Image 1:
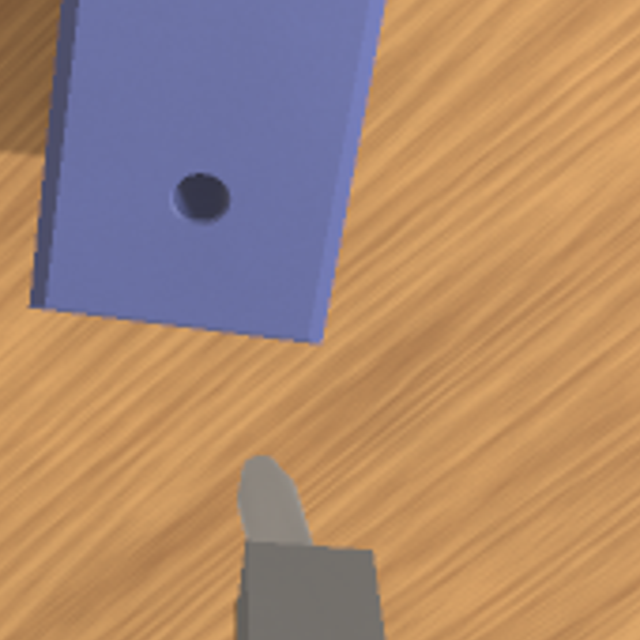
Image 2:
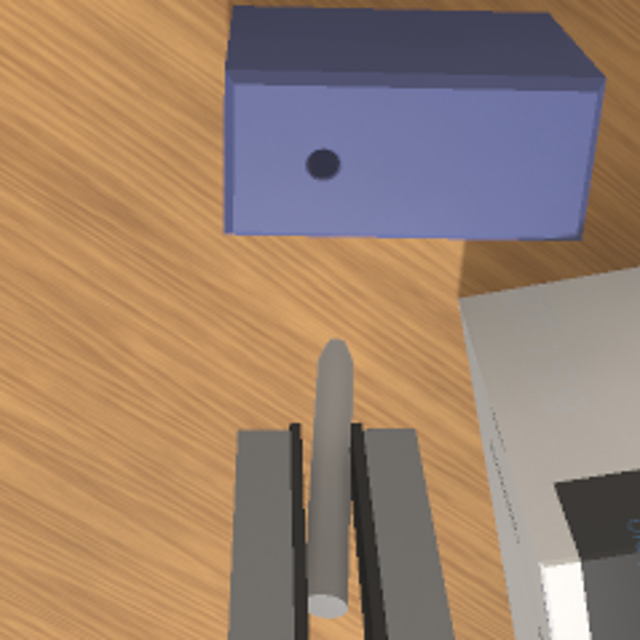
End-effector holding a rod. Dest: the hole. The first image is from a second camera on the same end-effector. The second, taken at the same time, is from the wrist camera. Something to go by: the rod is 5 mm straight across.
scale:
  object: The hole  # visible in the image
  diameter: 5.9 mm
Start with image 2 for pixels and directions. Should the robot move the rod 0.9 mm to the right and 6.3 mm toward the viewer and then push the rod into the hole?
No. Swing the rod's back end 7° to the right and 13° toward the viewer, pivoting on its leading end. Then make that move, and guide it straight in.
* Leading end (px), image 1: [258, 467]
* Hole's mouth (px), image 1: [199, 199]
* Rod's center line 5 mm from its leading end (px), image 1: [272, 515]
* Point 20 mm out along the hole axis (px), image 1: [192, 311]
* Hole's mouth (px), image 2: [323, 164]
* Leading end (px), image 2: [336, 345]
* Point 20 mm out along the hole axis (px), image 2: [330, 226]
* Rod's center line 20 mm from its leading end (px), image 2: [330, 486]
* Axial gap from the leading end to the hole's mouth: 40.0 mm
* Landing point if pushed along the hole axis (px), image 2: [321, 195]
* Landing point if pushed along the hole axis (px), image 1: [257, 207]
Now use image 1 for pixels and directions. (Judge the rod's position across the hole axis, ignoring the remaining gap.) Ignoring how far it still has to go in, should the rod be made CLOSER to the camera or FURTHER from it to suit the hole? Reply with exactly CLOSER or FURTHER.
CLOSER
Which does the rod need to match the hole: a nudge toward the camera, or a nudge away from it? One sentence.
It needs a nudge toward the camera.
